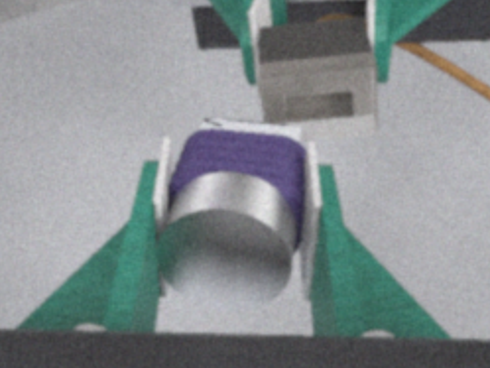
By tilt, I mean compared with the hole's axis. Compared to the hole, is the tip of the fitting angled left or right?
Right.
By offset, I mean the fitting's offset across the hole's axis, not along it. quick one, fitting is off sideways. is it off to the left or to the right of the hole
to the left
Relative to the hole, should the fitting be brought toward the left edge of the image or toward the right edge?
It should be brought toward the right edge.
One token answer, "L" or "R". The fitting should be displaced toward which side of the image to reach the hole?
R
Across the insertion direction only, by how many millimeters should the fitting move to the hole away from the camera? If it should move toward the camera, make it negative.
-4.7 mm
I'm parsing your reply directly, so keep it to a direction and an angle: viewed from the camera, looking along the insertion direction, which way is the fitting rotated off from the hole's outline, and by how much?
clockwise 9°
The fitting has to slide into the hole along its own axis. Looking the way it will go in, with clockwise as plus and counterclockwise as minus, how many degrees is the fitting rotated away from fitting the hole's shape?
+9°
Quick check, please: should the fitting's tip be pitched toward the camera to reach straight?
Yes
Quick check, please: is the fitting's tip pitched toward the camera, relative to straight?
No
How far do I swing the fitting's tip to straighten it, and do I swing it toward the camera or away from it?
4°, toward the camera
